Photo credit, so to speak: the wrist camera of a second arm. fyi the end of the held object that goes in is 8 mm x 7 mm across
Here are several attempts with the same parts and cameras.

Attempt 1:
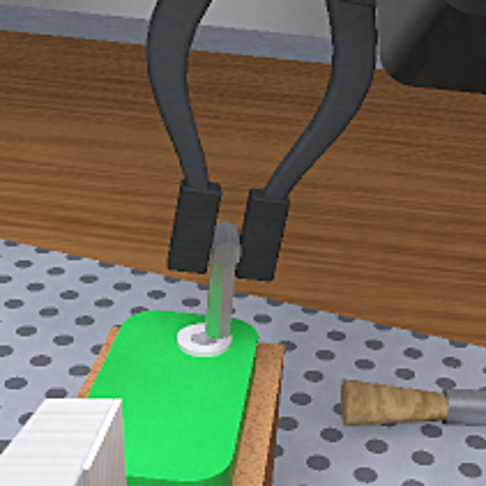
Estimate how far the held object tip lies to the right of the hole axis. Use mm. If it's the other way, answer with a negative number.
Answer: 3.7
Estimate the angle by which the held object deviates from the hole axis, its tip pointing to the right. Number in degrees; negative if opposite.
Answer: -1
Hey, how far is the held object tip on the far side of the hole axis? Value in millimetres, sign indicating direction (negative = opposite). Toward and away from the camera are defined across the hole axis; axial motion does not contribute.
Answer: -2.2
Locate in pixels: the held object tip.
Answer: [217, 333]
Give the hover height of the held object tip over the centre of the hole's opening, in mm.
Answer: 2.8 mm

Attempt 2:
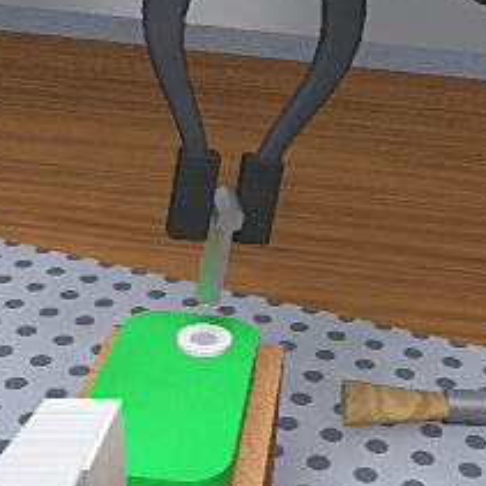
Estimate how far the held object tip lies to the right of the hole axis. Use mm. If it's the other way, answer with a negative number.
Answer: 0.2
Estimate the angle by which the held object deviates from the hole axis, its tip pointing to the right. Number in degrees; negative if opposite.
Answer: -6
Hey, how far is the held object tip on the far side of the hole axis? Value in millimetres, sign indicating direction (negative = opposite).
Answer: 1.6
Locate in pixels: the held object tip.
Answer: [206, 299]
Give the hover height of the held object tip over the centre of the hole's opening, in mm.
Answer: 11.9 mm

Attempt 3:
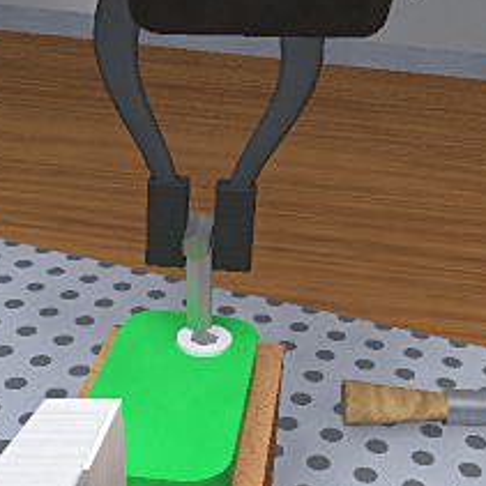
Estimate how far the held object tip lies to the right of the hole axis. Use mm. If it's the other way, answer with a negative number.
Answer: -1.6
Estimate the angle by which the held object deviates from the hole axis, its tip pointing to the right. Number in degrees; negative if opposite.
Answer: 3
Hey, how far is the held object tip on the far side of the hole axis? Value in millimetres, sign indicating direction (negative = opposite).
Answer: -1.2
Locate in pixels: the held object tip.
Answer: [199, 326]
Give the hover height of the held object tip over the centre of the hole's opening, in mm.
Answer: 4.3 mm

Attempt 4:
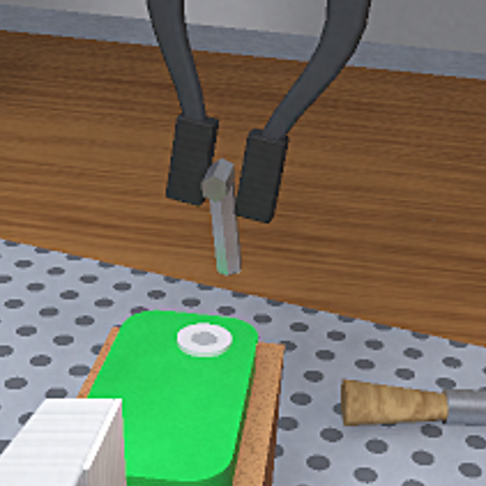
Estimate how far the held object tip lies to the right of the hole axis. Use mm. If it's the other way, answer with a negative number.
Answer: 6.5
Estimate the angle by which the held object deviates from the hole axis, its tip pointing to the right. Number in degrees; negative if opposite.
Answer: 8
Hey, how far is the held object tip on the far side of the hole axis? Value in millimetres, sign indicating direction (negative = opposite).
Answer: 11.7
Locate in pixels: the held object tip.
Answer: [230, 270]
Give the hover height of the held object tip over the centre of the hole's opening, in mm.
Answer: 16.7 mm

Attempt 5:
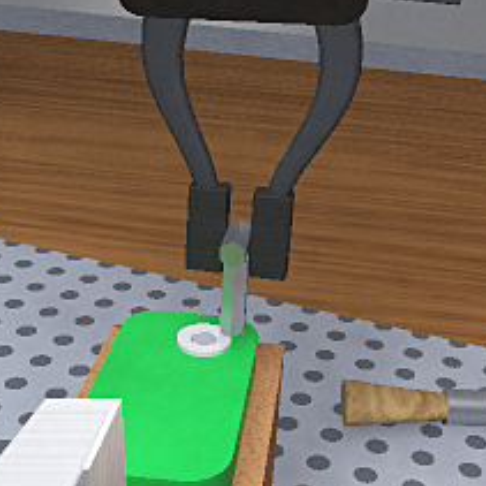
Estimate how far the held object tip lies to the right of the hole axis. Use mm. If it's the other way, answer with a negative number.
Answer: 8.1
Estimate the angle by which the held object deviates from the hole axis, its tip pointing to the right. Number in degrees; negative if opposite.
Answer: 0
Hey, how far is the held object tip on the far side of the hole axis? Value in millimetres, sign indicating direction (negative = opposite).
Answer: 0.8
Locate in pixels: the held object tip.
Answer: [232, 331]
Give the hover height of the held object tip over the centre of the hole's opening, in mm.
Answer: 1.9 mm

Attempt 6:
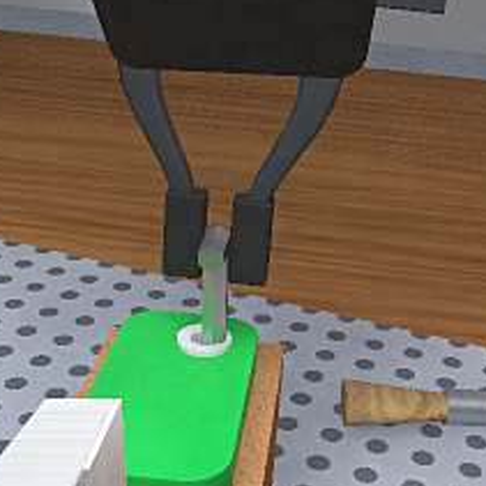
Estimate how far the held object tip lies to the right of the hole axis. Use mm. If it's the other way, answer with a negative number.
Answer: 2.8
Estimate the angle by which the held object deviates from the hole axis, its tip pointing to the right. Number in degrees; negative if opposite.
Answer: 2
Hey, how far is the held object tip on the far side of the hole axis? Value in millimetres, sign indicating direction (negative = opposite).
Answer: -2.3
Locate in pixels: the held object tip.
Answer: [214, 338]
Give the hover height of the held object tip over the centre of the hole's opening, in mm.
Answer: 1.2 mm

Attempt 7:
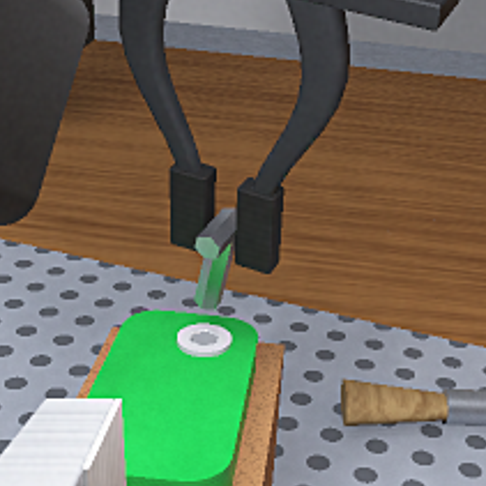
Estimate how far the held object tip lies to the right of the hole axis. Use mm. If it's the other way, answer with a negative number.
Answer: 0.3
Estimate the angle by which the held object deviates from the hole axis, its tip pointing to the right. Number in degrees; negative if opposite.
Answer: -8
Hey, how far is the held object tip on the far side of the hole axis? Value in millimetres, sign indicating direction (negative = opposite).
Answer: 3.2
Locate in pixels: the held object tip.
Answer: [207, 301]
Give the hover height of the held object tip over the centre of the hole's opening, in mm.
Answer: 10.3 mm

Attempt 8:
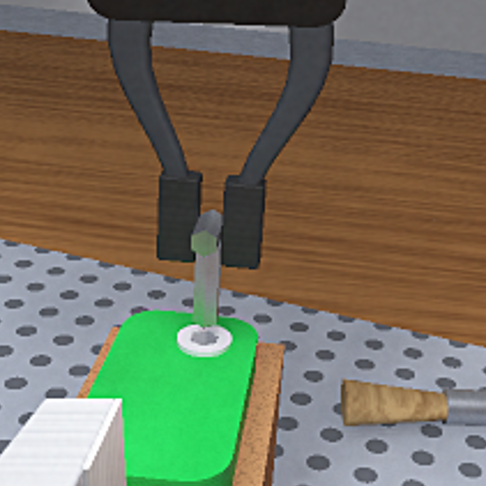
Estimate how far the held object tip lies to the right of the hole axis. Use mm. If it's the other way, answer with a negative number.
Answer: 0.0
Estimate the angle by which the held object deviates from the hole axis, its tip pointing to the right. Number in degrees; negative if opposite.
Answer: 0
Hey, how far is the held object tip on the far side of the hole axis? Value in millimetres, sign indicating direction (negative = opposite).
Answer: 0.0
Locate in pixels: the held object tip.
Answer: [205, 321]
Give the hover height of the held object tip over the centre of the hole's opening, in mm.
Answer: 5.3 mm
